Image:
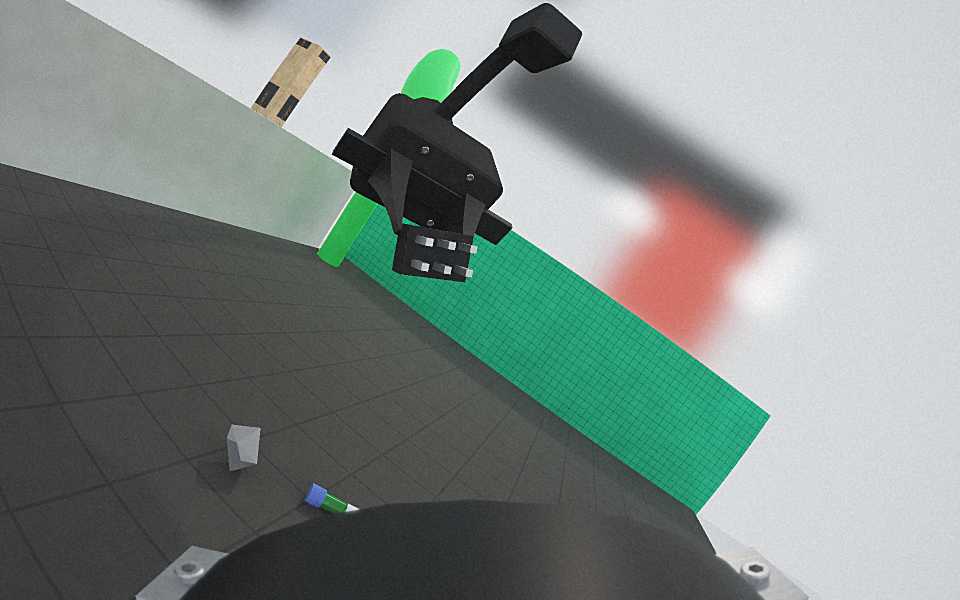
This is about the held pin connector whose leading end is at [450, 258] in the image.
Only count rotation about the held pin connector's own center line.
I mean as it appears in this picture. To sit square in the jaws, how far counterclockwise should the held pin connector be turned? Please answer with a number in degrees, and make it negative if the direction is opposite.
-17
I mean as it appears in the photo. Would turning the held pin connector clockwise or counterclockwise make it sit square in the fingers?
Clockwise
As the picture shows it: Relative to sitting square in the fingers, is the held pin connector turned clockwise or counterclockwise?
Counterclockwise
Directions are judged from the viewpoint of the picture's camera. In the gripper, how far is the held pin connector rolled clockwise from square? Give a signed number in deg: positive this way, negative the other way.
-17
